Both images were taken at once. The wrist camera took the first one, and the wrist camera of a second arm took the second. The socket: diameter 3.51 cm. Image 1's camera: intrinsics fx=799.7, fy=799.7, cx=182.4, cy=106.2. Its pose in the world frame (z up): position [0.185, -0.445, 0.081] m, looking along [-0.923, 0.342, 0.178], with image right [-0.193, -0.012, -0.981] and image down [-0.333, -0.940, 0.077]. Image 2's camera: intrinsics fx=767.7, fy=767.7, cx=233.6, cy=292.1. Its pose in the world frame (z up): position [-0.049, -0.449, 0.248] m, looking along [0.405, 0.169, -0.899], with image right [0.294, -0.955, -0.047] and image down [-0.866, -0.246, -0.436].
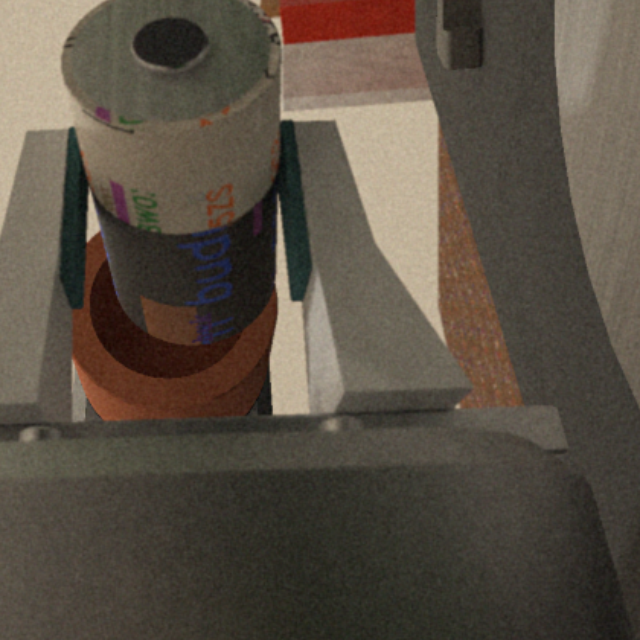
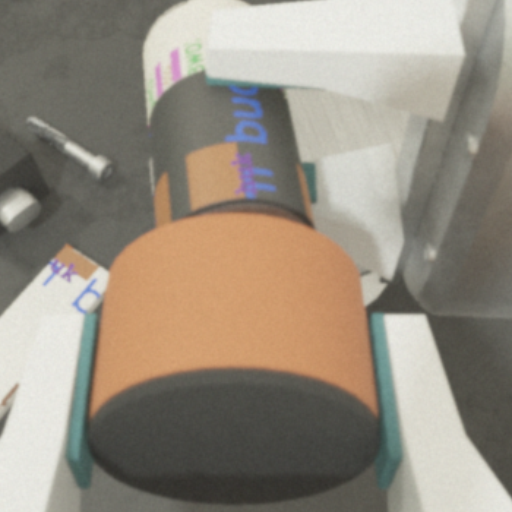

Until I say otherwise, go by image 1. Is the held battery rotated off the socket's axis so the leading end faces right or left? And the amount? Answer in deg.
Right, 3°
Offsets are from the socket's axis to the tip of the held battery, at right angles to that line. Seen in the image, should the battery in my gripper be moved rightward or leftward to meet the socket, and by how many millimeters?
Leftward, 5.6 mm
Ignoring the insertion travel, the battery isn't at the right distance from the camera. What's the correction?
Move it farther from the camera.
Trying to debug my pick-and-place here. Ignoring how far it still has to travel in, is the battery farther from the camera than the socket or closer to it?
Closer
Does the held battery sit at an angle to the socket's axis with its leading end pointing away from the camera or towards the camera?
Towards
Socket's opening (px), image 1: x=169, y=298
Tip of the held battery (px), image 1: x=194, y=270
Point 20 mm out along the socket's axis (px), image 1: x=166, y=257
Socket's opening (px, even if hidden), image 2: x=234, y=296
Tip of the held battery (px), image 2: x=238, y=250
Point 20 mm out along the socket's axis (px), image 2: x=234, y=216
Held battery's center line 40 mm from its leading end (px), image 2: x=218, y=112
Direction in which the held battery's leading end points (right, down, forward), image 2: [0.11, 0.84, -0.54]
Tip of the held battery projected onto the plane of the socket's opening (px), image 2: x=238, y=313
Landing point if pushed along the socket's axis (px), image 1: x=195, y=302
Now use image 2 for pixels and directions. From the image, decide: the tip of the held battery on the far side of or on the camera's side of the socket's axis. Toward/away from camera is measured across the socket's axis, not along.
Far side
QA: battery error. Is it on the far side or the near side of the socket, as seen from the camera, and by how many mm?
Far side, 5.7 mm
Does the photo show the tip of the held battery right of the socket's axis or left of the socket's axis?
Right
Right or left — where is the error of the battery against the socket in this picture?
Right
